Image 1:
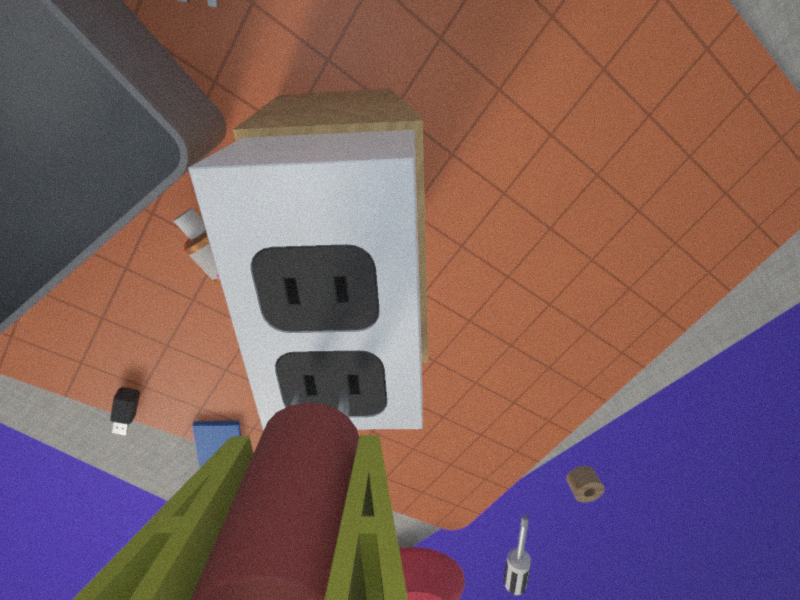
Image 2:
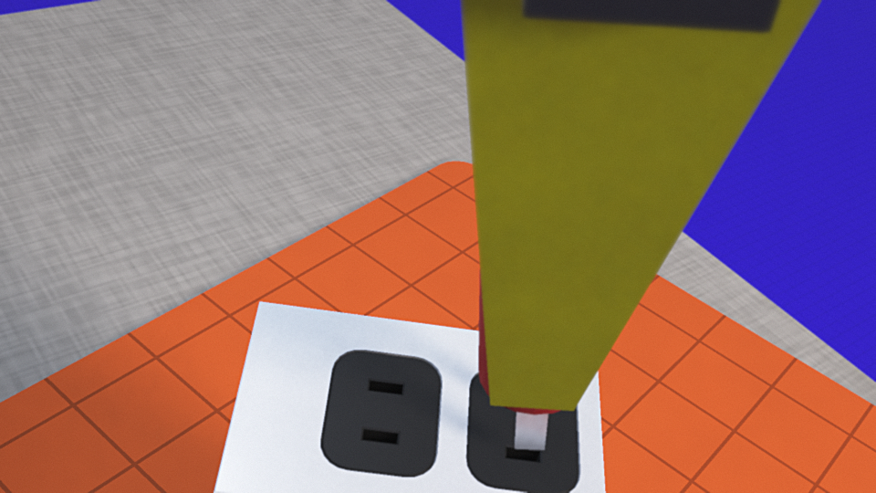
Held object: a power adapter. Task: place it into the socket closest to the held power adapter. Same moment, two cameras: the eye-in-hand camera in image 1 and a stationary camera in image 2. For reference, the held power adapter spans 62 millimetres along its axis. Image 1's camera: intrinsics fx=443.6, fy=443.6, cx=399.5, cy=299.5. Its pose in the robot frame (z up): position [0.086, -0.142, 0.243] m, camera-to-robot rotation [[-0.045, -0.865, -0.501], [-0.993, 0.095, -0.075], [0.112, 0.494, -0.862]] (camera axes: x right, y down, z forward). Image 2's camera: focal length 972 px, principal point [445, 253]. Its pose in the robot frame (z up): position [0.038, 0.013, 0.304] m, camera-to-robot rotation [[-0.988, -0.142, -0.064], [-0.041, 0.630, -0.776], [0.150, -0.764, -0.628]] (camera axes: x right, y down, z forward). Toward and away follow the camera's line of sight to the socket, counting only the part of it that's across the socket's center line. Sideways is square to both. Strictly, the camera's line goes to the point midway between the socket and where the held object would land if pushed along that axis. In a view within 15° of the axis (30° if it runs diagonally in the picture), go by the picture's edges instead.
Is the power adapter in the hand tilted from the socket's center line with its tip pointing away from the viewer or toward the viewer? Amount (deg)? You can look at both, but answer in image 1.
10° away
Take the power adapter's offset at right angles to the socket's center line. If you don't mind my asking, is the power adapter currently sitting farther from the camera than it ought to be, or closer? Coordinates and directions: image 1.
farther
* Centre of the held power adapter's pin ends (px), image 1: [323, 398]
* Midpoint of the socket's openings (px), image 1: [332, 386]
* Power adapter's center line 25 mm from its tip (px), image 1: [306, 461]
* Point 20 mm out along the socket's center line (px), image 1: [318, 439]
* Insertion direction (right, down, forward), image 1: [0.03, -0.50, 0.86]
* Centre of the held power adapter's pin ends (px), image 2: [529, 422]
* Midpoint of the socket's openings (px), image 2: [523, 428]
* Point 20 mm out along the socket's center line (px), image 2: [543, 377]
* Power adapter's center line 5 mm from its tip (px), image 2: [530, 408]
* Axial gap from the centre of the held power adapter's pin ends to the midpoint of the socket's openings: 5 mm
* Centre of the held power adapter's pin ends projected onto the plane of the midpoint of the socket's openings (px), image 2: [524, 435]
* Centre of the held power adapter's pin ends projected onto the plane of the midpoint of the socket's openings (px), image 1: [326, 386]
